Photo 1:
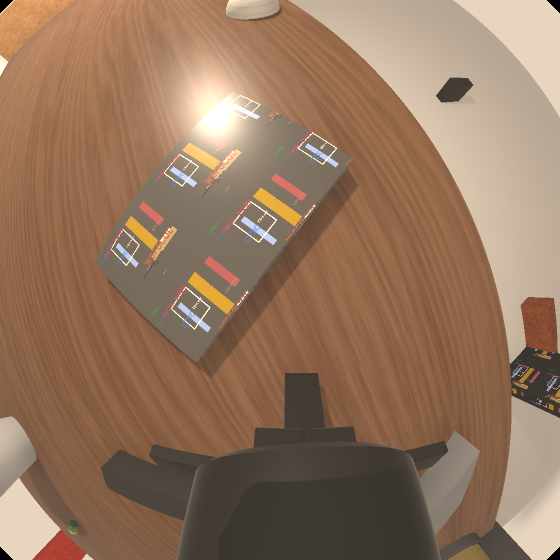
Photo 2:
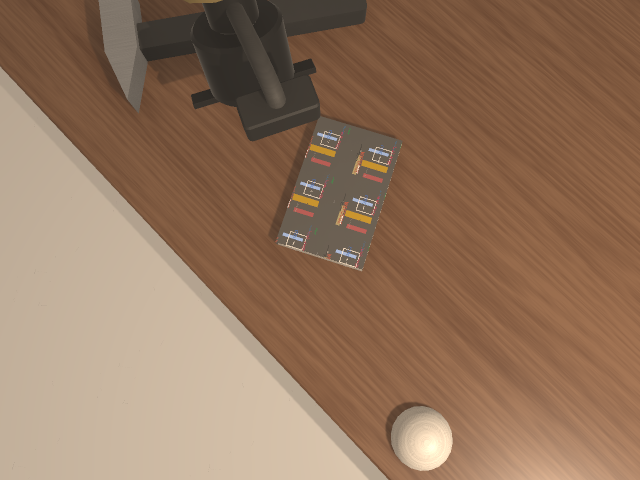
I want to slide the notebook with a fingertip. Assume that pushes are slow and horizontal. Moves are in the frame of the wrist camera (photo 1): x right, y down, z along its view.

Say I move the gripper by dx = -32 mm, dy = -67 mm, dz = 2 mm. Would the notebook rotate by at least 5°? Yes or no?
No
